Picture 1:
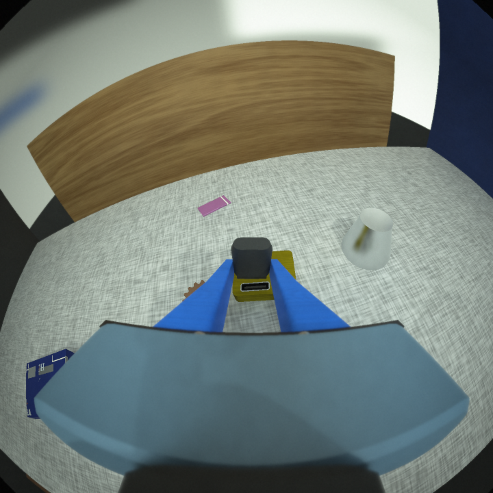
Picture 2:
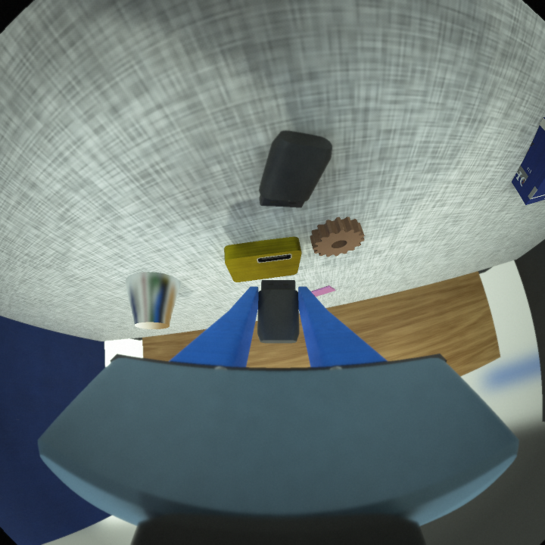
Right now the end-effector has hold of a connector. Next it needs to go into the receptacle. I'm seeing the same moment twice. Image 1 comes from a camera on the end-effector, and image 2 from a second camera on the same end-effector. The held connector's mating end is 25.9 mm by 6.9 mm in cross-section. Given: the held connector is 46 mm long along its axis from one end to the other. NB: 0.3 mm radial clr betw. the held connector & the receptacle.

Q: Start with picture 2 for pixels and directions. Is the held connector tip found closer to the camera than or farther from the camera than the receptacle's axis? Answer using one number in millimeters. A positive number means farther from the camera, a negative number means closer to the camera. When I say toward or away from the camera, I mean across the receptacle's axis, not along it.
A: -1.0
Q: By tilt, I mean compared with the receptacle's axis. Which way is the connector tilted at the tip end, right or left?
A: Right
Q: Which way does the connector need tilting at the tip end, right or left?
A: Left
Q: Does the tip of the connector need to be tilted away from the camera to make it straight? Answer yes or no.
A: no
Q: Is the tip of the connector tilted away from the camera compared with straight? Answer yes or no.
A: yes
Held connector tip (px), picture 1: x=251, y=275
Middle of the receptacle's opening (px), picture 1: x=255, y=286
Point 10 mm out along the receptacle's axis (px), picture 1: x=253, y=281
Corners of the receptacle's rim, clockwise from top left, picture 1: x=241, y=284, x=268, y=282, x=269, y=288, x=241, y=290
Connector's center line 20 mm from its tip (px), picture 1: x=251, y=263
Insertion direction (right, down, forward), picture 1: [0.14, 0.64, 0.76]
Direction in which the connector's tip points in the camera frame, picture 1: [0.00, 0.56, 0.83]
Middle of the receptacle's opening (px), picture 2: x=274, y=258
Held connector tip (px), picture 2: x=278, y=281
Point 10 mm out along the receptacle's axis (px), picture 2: x=276, y=269
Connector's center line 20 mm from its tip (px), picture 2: x=278, y=306
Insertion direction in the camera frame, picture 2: [-0.14, -0.93, 0.35]
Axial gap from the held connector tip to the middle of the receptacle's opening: 20.8 mm
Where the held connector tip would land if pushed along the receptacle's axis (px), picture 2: x=274, y=257
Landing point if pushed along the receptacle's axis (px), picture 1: x=254, y=287
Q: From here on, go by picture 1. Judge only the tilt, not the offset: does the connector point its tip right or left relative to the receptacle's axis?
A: Left
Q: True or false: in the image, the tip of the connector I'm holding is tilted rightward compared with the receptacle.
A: False
